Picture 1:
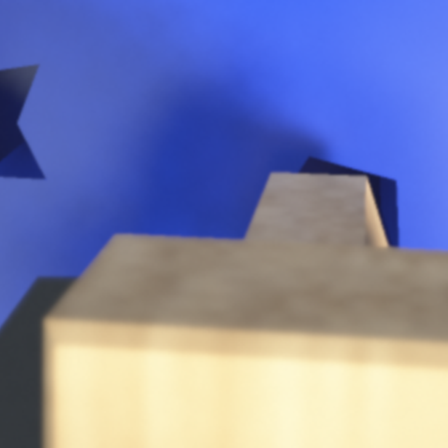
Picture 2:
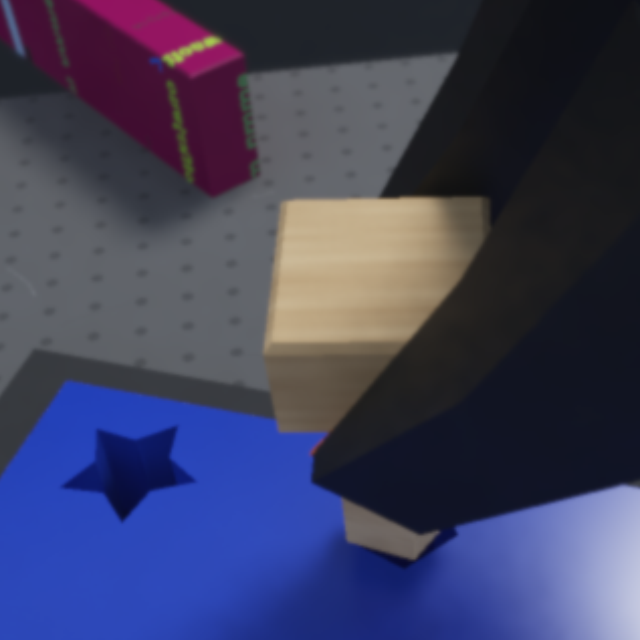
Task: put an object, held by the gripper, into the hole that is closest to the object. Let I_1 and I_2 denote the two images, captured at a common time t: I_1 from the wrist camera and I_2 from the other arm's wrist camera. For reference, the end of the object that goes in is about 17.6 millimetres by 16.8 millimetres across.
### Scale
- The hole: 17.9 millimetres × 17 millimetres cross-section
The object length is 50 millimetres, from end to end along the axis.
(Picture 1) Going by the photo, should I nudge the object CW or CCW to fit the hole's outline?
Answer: Nudge it 15° CW.
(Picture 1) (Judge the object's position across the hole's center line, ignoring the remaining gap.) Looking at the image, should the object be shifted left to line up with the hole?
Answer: No
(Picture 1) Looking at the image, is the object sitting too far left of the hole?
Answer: Yes
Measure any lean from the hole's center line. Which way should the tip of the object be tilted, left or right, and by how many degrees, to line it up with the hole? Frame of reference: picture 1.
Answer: Left, 5 degrees
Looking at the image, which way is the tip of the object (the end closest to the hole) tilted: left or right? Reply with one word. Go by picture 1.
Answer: right
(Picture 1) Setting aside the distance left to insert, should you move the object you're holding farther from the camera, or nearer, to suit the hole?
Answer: Farther
